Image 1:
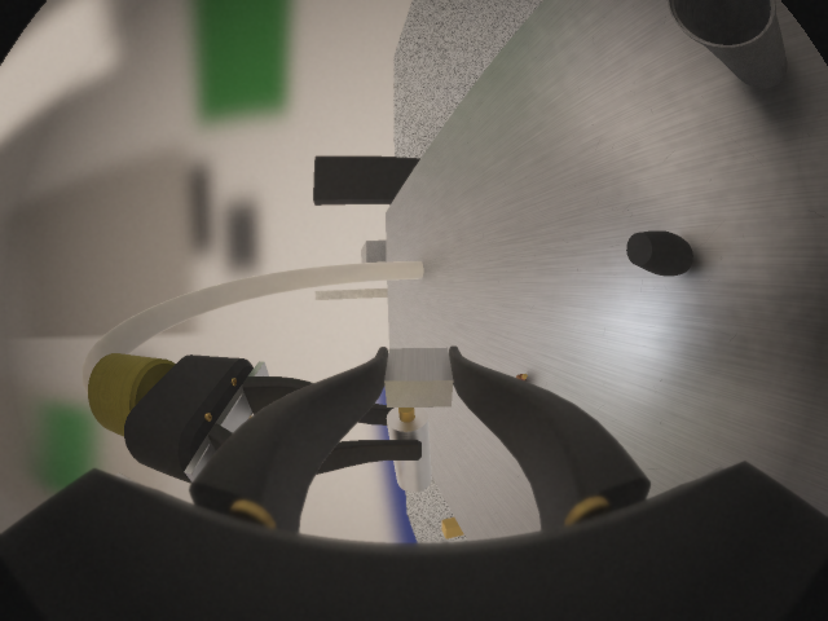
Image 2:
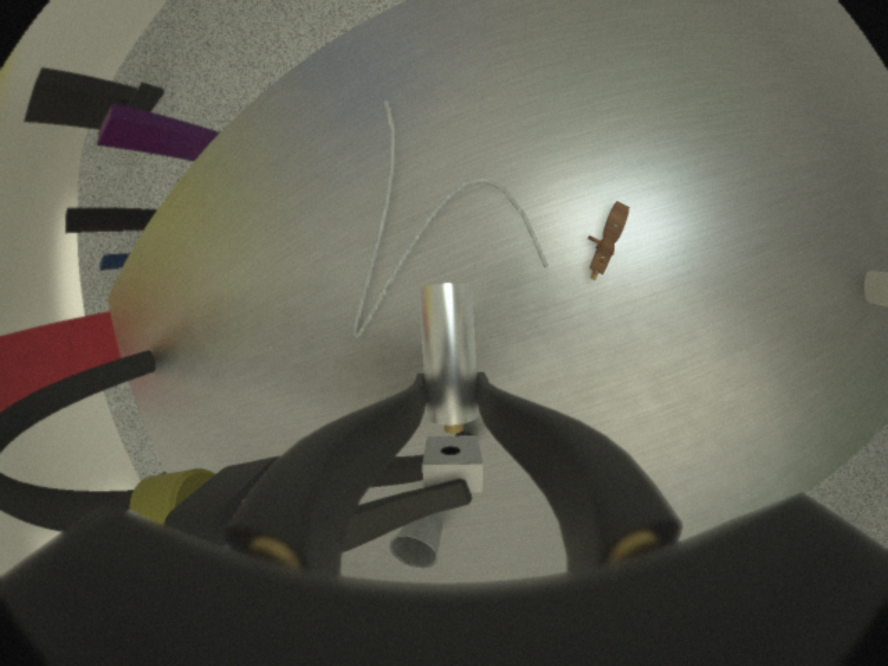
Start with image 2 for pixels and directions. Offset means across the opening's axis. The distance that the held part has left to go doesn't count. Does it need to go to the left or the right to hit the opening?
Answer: left

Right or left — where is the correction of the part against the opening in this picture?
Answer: Left

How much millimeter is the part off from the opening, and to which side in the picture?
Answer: 1.6 mm to the right

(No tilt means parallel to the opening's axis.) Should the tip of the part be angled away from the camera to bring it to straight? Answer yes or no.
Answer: yes

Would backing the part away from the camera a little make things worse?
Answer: No

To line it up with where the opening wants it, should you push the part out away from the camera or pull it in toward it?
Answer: Push out

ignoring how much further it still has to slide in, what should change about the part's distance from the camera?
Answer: make it farther

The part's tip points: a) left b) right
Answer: b

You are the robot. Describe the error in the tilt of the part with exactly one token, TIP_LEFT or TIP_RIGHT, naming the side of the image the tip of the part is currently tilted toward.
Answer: TIP_RIGHT

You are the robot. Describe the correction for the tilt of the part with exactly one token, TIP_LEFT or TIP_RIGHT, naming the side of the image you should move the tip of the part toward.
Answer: TIP_LEFT
